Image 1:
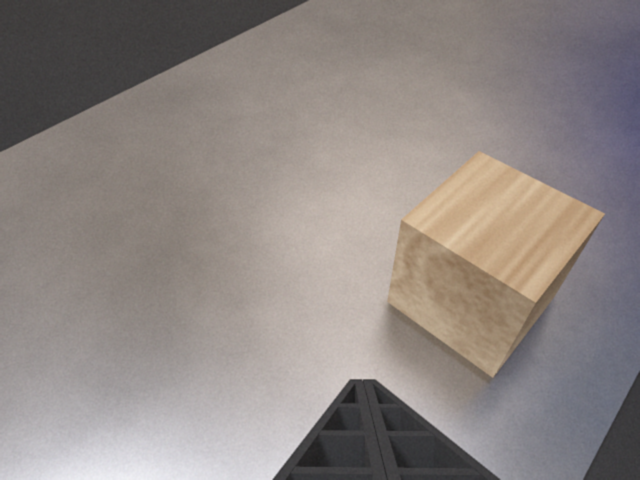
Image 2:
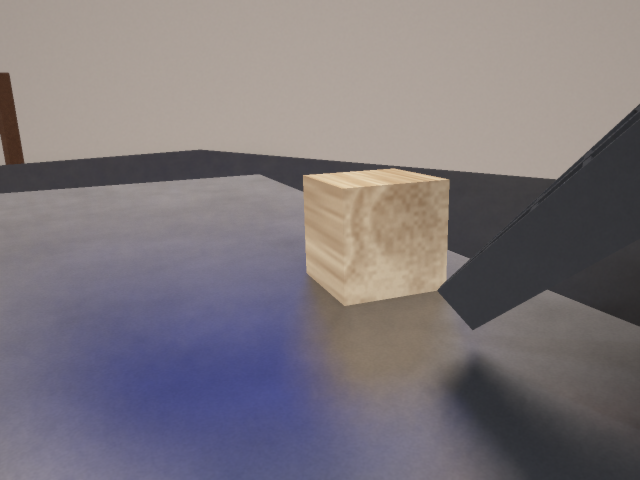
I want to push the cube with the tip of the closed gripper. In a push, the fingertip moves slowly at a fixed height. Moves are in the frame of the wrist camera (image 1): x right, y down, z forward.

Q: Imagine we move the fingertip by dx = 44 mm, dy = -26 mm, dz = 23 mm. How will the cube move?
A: It slides, and turns counterclockwise by about 25° (seen from above).
